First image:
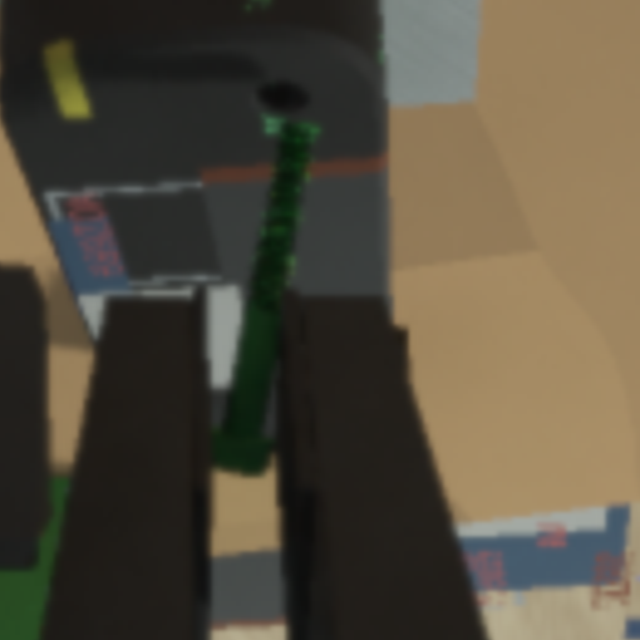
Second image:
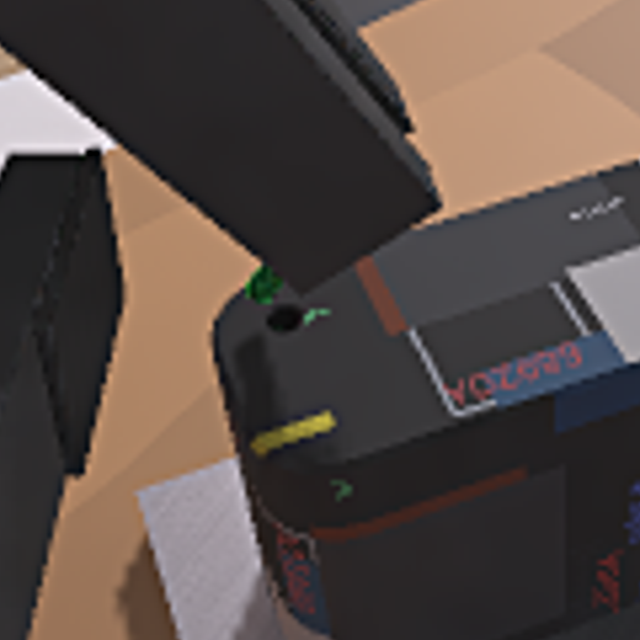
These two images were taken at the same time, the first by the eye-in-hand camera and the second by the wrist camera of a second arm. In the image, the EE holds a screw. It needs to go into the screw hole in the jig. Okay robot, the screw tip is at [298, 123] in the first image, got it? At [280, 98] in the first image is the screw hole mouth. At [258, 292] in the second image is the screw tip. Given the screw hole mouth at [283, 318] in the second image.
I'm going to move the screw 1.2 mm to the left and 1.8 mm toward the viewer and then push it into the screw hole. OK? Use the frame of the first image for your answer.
No. That move goes the wrong way. Swing the screw's rear end 12° to the right and 32° toward the viewer, pivoting on its tip. Move the screw 1.2 mm to the left and 1.8 mm away from the viewer. Then guide it straight in.
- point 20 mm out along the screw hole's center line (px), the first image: [288, 363]
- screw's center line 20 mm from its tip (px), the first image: [245, 413]
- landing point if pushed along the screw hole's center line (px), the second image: [262, 314]
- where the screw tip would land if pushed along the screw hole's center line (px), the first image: [296, 83]

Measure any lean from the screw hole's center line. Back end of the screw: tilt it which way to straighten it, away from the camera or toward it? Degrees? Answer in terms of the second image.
Away from the camera, 11°

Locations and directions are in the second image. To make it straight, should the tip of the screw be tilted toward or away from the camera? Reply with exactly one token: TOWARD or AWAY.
TOWARD

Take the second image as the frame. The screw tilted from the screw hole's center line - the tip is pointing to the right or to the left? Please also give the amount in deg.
Hard to tell from this view: probably between 54° left and 22° left. I'd look again from closer, or from another side.

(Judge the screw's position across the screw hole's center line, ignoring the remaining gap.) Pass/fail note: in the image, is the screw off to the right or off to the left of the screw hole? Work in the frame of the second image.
Off to the left
